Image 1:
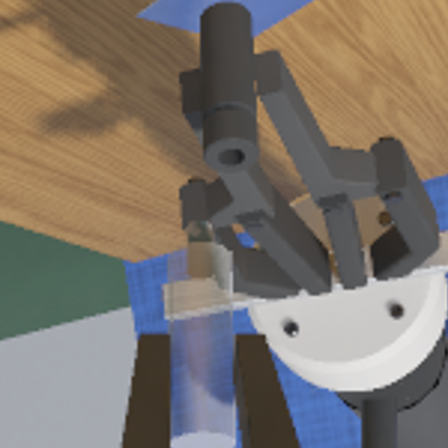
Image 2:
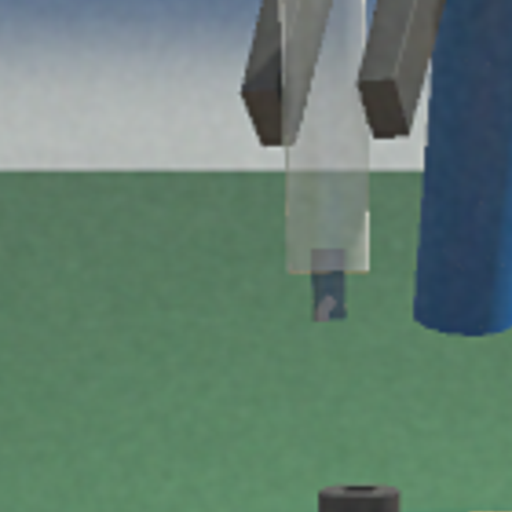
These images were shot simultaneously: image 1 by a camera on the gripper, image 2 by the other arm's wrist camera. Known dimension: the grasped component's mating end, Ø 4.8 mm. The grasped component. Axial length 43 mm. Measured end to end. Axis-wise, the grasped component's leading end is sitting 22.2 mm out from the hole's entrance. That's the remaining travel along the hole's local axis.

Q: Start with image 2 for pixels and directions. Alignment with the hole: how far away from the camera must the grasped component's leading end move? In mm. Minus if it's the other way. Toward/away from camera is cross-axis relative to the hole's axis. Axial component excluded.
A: -11
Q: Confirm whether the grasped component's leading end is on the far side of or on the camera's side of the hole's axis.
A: Far side
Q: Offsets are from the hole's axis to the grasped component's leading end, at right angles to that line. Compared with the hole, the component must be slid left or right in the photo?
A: Right
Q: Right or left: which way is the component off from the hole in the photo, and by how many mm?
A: Left, 4 mm
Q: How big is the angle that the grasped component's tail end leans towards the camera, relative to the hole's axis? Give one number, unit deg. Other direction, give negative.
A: 0
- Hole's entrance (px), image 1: [231, 157]
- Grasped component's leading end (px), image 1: [199, 227]
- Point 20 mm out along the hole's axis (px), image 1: [235, 243]
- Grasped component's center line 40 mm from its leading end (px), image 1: [202, 430]
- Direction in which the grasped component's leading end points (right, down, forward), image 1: [0.00, -0.92, 0.38]
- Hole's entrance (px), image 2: [359, 489]
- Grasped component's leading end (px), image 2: [329, 320]
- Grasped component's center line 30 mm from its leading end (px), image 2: [324, 88]
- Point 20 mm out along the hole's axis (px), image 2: [358, 338]
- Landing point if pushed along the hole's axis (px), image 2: [331, 479]
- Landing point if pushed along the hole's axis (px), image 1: [197, 128]
